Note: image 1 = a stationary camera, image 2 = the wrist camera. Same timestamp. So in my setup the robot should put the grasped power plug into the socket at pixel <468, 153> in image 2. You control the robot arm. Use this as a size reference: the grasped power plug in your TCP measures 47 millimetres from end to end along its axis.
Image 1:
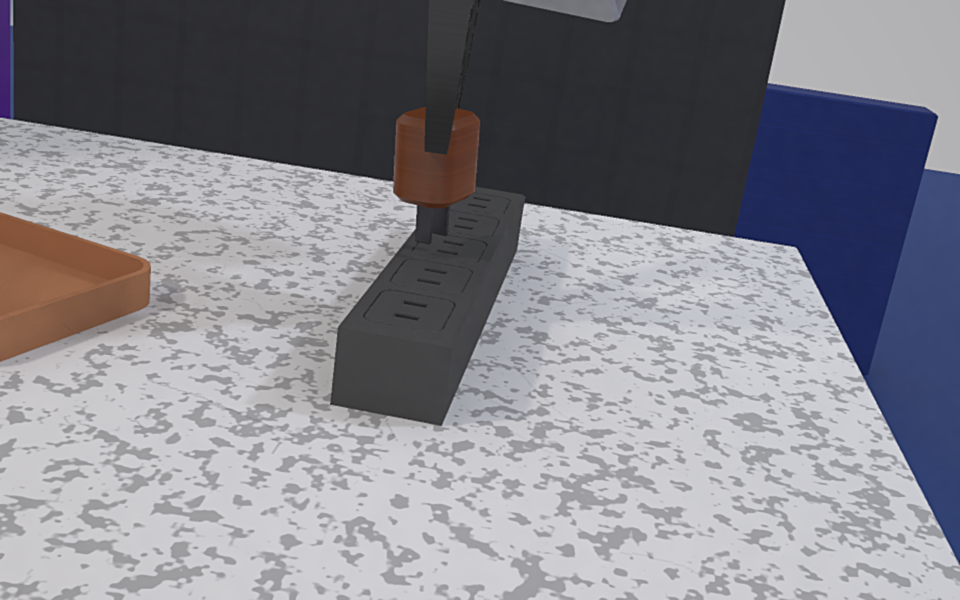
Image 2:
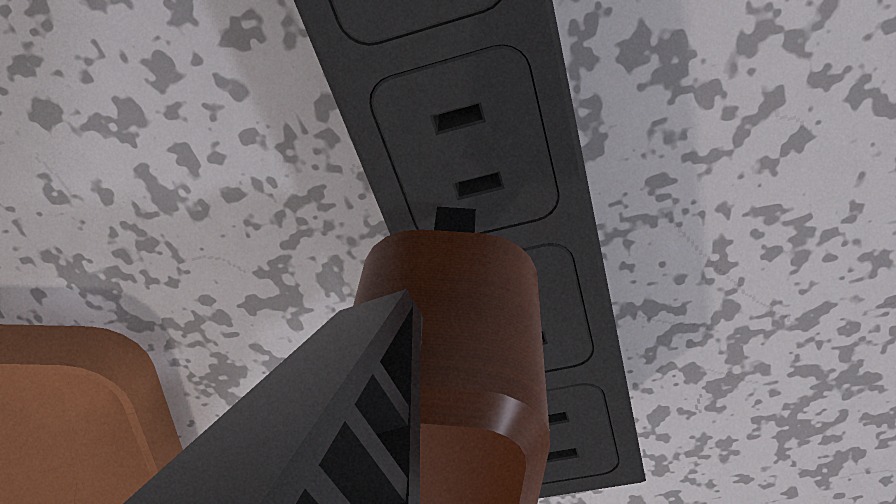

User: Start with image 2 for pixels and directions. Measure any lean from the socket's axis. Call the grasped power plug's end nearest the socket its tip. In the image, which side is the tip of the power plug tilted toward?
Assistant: Right
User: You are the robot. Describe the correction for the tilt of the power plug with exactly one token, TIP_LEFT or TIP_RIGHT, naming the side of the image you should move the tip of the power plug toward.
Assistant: TIP_LEFT
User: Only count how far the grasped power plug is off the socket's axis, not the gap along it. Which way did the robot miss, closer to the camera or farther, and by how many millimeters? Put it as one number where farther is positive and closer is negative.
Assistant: +13.4 mm
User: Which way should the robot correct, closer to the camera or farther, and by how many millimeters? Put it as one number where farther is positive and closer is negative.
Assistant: -13.4 mm
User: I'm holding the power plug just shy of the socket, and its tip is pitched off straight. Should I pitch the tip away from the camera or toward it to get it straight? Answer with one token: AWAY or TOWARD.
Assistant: AWAY
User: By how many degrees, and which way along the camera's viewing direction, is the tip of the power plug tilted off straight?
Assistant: 2° toward the camera
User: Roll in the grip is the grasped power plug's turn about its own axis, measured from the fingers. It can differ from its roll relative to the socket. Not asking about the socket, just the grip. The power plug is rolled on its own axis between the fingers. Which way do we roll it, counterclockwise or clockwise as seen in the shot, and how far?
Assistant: Counterclockwise, 25°
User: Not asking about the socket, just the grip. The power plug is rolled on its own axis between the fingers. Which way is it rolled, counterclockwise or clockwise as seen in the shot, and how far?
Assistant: Clockwise, 25°
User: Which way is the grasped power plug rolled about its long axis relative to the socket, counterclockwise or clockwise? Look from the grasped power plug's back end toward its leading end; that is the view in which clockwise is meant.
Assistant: Clockwise
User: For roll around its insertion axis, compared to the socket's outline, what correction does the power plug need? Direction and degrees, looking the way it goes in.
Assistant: Counterclockwise 19°
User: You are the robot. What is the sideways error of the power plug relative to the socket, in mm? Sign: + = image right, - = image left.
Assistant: -2.4 mm
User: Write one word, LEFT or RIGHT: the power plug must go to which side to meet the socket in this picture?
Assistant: RIGHT
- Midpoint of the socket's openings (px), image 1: (450, 247)
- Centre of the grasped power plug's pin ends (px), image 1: (431, 238)
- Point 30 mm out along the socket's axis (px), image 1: (460, 172)
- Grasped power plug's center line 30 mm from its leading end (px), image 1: (436, 160)
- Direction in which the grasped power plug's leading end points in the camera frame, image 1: [-0.07, 0.93, 0.35]
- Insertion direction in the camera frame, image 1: [-0.13, 0.93, 0.33]
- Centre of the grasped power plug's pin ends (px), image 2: (454, 241)
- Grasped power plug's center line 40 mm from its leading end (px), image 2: (437, 440)
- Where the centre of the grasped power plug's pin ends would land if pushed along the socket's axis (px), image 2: (454, 222)
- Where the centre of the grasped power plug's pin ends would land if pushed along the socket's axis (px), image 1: (429, 253)
